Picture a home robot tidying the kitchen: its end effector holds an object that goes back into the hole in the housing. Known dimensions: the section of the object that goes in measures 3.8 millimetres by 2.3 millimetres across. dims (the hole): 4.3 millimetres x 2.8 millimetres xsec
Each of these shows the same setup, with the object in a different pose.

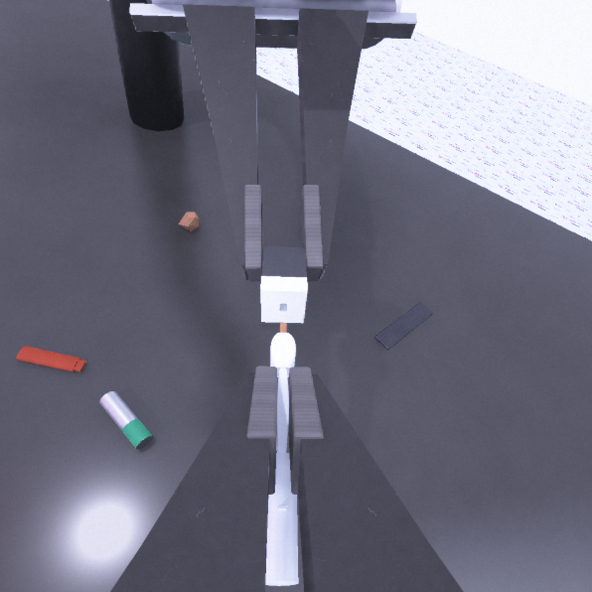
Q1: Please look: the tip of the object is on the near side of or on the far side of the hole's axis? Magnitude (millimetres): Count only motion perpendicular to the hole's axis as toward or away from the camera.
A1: 0.0 mm
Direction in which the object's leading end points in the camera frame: [-0.01, -0.78, 0.63]
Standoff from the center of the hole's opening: 8.7 mm

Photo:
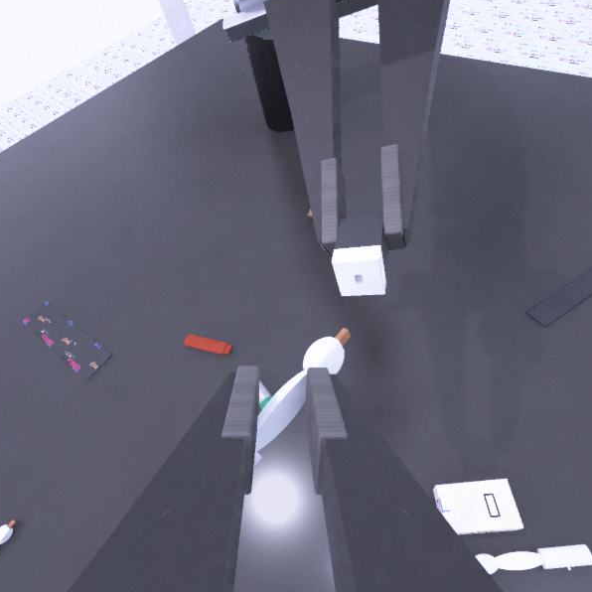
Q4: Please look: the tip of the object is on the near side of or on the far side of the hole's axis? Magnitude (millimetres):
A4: Far side, 2.9 mm
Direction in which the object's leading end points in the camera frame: [0.64, -0.70, 0.32]
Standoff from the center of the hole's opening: 21.3 mm

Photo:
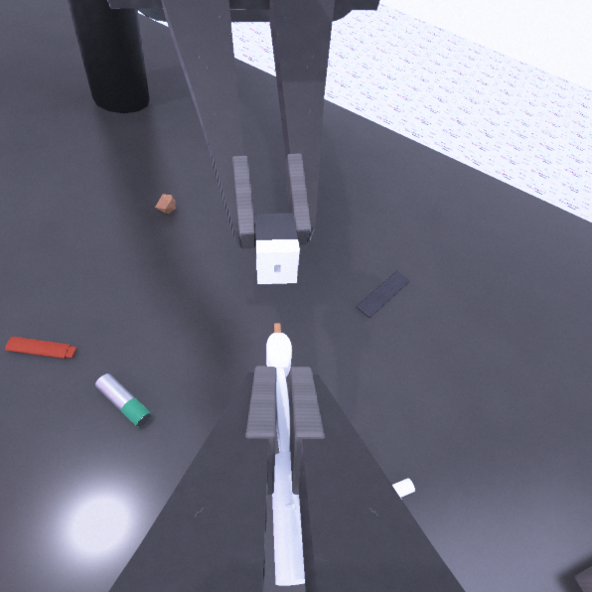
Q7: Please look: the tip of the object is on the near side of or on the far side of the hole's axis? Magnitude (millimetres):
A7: Near side, 0.4 mm
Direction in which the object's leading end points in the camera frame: [-0.08, -0.77, 0.63]
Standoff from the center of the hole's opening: 28.5 mm

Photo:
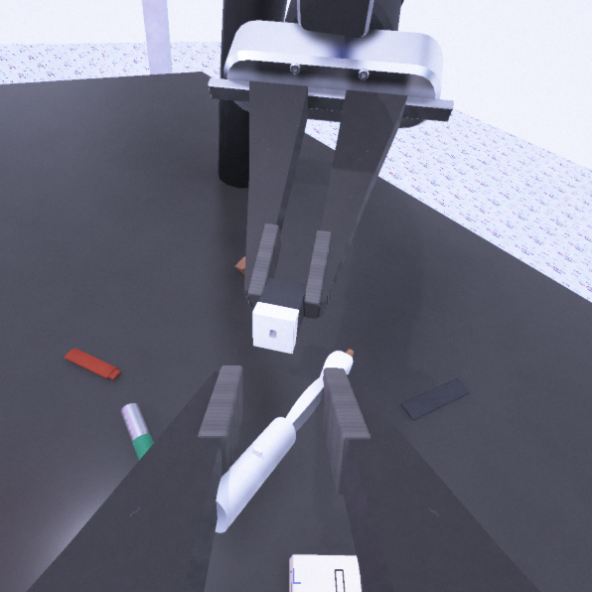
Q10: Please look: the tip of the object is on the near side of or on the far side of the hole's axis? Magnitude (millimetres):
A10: Near side, 5.3 mm
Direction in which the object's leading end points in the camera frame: [0.49, -0.39, 0.78]
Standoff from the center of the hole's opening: 4.6 mm

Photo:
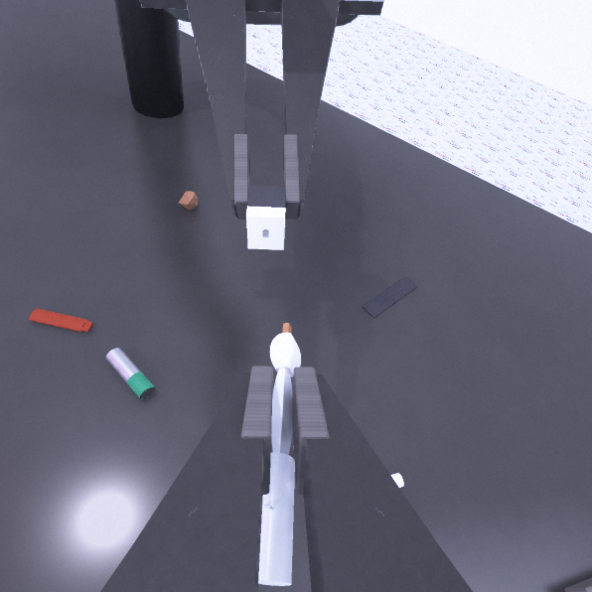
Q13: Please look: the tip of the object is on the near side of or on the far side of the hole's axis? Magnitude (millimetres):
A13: Far side, 0.1 mm
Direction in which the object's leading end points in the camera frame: [0.03, -0.78, 0.63]
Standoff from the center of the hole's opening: 51.2 mm

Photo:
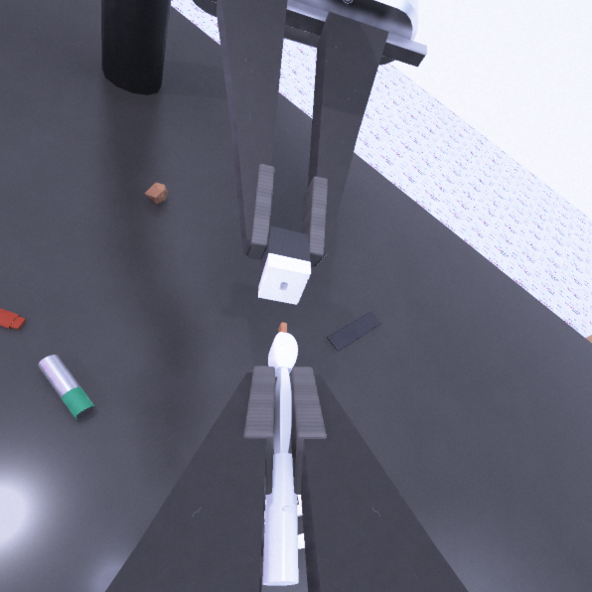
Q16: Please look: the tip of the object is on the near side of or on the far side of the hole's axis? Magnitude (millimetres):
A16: 0.0 mm
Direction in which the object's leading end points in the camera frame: [-0.01, -0.78, 0.63]
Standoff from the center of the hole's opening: 19.3 mm
